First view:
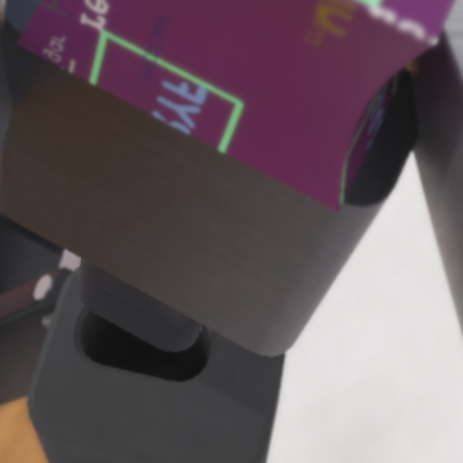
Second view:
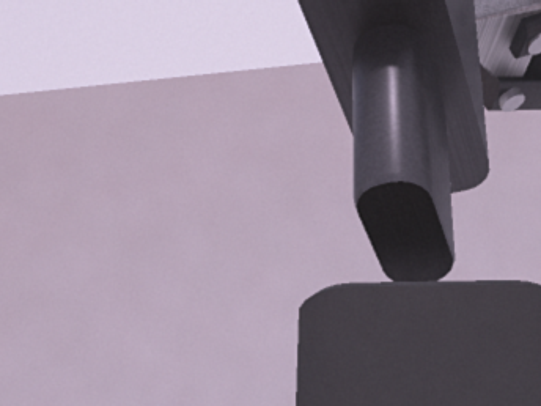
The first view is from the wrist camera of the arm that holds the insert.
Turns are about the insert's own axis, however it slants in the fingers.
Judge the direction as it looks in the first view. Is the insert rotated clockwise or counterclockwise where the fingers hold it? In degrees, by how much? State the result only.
Clockwise, 27°
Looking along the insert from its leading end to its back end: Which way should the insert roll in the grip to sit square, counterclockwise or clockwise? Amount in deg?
Clockwise, 27°
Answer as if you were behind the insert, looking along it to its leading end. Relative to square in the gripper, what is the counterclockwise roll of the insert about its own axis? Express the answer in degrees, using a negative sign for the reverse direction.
-27
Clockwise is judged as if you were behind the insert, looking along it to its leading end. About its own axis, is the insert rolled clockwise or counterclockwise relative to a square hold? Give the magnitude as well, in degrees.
Clockwise, 27°
